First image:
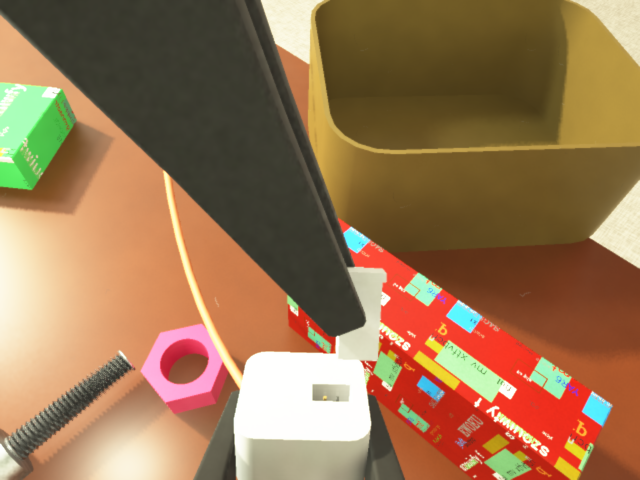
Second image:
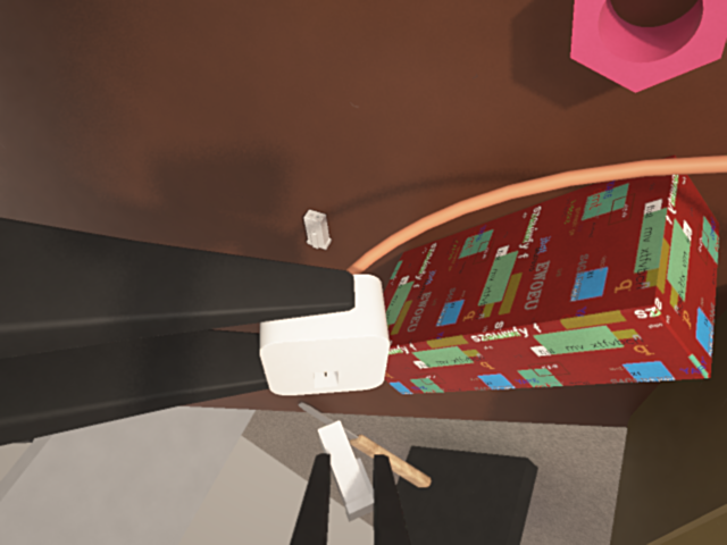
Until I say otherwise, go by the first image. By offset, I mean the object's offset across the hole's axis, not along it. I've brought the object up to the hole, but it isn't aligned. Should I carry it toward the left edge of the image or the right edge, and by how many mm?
The left edge, 5 mm

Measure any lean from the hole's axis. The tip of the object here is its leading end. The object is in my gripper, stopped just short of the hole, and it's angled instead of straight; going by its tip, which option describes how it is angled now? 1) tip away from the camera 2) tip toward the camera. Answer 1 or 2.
2

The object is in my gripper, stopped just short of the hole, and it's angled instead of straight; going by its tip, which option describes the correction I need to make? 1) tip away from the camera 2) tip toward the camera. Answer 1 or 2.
1
